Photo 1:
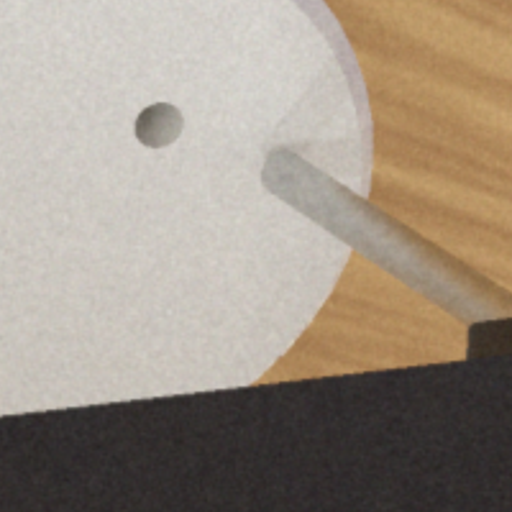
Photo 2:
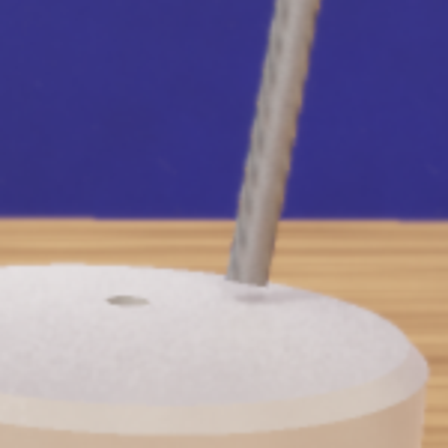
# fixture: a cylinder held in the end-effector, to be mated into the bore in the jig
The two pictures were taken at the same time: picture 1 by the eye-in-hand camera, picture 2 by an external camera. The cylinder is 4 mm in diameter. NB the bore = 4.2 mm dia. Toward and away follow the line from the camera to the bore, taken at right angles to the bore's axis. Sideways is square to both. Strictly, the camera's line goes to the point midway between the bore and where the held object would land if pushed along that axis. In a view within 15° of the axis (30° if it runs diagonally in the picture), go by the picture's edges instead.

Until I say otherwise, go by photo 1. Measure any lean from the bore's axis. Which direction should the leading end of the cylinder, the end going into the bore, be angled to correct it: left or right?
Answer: right
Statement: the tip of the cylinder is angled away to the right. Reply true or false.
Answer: false
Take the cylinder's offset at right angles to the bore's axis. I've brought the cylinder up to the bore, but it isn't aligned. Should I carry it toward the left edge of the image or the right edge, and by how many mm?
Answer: The left edge, 6.0 mm
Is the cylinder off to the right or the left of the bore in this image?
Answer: The right
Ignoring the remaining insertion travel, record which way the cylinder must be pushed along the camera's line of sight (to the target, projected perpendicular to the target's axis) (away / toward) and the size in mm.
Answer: Toward, 9.6 mm
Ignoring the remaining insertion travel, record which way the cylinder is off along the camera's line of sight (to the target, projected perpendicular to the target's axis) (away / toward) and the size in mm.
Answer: Away, 9.6 mm
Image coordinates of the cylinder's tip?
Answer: (280,171)
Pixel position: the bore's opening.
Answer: (159,125)
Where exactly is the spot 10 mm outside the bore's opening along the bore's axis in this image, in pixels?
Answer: (199,186)
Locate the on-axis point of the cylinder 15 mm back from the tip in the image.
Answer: (386,241)
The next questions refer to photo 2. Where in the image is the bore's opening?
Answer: (127,301)
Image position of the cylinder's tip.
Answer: (246,283)
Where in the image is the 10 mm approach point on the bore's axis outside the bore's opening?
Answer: (134,192)
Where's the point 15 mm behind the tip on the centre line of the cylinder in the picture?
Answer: (276,119)
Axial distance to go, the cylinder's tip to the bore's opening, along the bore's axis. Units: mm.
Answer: 1.6 mm
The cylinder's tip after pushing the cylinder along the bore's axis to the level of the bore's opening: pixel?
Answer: (244,300)
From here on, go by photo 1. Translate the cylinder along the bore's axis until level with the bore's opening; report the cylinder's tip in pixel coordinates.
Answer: (273,162)
